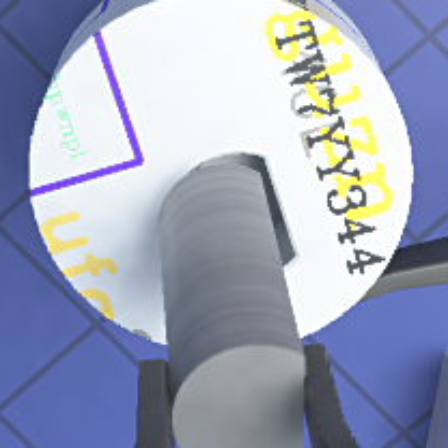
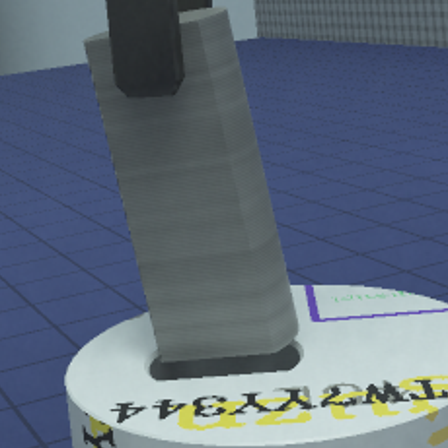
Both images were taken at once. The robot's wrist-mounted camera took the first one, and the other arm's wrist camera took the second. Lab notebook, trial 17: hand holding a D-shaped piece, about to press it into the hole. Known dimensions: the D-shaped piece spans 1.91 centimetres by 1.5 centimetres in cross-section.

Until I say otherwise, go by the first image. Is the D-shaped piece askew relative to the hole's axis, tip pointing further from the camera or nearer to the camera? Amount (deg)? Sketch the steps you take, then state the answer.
Tip at x=223, y=222
30 mm back along its center line: x=243, y=345
If it were straight, that would be at x=227, y=321
The difference has a component of 25.0 px further from the camera
At about 7.49 px/mm, that's 25.0 / 7.49 = 3.3 mm
Its tail end leans asin(3.3 / 30) = 6° that way, so its tip points nearer to the camera
Answer: 6 degrees nearer
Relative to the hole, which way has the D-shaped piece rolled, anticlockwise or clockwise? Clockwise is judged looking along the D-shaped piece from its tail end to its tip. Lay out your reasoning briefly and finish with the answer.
Across its tip, its midline runs from x=172, y=224 to x=274, y=221
Matched to the hole, that would run from x=174, y=237 to x=272, y=208
So it's rolled about 17° clockwise
Answer: Clockwise
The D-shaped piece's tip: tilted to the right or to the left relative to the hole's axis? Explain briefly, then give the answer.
Tip at x=223, y=222
30 mm back along its center line: x=243, y=345
If it were straight, that would be at x=227, y=321
The difference has a component of 15.5 px to the right
At about 8.11 px/mm, that's 15.5 / 8.11 = 1.9 mm
Its tail end leans asin(1.9 / 30) = 4° that way, so its tip points to the left
Answer: Left
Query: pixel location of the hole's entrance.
x=241, y=219
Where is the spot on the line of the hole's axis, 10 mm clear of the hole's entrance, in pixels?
x=243, y=248
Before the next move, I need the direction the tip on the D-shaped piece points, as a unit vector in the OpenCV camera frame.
[0.00, -0.29, 0.96]
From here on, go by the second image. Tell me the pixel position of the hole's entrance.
x=223, y=357
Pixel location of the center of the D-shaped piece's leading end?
x=229, y=340
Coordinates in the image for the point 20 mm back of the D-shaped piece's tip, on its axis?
x=195, y=198
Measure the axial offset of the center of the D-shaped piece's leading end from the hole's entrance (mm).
1.4
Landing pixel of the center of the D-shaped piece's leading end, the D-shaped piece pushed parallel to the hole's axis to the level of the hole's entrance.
x=230, y=350
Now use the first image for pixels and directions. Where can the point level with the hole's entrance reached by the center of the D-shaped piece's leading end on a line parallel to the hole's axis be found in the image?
x=223, y=218
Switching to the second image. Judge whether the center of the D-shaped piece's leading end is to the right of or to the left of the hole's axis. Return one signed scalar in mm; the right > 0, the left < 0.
0.9
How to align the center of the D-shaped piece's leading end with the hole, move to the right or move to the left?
Left
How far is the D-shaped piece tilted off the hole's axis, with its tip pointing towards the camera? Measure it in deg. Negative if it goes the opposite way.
-2
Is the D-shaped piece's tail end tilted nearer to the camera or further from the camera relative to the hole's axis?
Nearer
